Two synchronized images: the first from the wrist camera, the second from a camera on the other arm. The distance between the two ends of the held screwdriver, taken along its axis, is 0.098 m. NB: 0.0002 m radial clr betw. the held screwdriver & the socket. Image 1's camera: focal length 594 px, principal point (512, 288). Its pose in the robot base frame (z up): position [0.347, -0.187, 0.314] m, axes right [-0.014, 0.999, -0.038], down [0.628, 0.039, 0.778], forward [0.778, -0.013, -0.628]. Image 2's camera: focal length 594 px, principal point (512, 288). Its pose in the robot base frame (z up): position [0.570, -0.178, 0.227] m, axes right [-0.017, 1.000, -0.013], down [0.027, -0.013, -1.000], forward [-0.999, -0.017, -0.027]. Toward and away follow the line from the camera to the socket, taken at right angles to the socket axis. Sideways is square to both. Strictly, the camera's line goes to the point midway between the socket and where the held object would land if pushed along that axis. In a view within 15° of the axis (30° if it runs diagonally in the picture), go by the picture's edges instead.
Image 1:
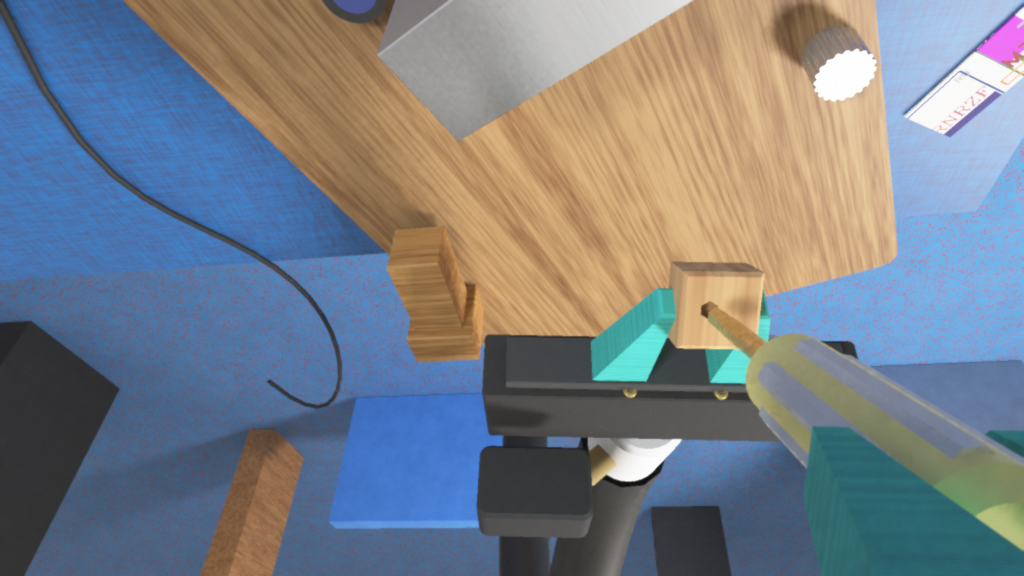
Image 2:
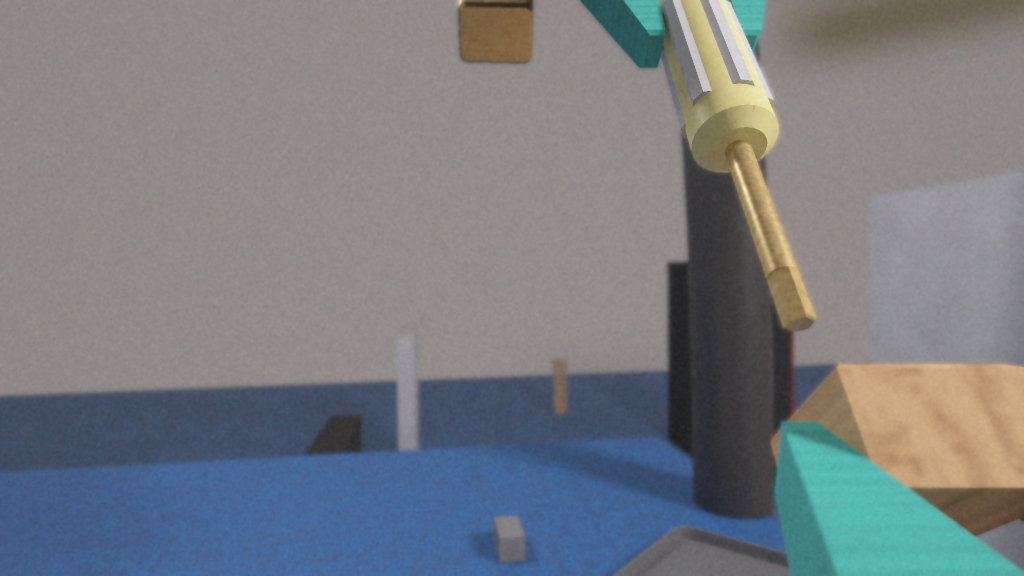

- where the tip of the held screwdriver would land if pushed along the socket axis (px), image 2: (828, 408)
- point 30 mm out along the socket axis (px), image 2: (794, 240)
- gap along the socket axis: 14.3 mm
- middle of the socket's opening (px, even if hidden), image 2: (854, 401)
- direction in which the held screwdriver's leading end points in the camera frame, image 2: [0.00, 0.79, -0.61]
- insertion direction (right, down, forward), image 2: [0.00, 0.81, -0.59]
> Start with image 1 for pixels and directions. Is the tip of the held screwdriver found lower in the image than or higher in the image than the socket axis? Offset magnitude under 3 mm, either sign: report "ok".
ok
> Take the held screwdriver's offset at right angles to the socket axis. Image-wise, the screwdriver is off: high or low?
High
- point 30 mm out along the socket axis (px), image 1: (746, 343)
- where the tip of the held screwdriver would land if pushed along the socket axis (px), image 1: (700, 302)
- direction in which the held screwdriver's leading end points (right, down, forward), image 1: [0.02, -0.21, 0.98]
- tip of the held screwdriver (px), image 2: (800, 324)
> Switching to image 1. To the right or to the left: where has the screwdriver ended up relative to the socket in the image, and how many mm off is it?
To the left, 2.6 mm
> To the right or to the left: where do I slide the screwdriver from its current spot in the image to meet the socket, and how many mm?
To the right, 2.6 mm
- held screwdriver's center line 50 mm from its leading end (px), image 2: (729, 127)
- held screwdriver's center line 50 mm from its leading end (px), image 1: (801, 385)
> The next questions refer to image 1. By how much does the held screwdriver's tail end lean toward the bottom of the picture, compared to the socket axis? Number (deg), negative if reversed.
-1
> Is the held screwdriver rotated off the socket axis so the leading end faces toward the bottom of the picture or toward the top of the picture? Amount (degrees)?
down, 1°
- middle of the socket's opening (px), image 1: (709, 310)
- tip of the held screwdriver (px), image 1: (716, 316)
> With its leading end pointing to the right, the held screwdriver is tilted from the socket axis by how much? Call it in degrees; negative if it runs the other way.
0
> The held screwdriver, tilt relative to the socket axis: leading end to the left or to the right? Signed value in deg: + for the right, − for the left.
0
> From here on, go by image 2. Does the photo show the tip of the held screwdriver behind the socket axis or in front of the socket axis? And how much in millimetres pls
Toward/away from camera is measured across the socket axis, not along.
behind, 0.5 mm
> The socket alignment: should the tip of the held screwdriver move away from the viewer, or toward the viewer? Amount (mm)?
toward, 0.5 mm
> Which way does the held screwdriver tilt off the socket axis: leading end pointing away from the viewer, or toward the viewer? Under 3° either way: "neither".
neither
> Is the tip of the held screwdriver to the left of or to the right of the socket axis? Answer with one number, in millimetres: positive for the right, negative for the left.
-3.4
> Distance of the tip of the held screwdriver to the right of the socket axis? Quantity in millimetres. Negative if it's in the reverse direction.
-3.4
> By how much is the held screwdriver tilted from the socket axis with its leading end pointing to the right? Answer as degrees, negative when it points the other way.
+1
